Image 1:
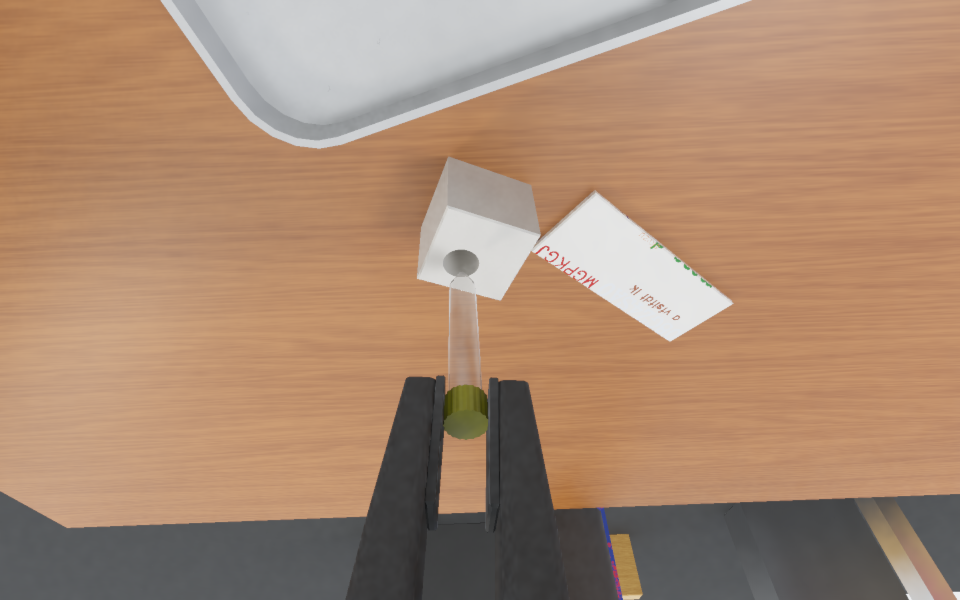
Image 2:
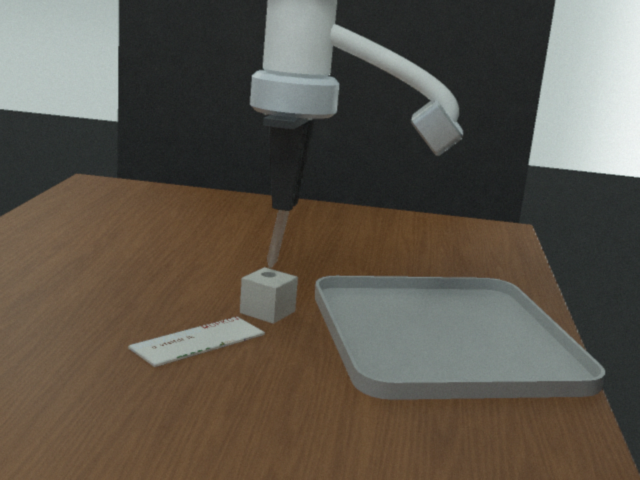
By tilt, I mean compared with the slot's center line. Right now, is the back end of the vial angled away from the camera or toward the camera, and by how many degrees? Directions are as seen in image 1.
Toward the camera, 9 degrees
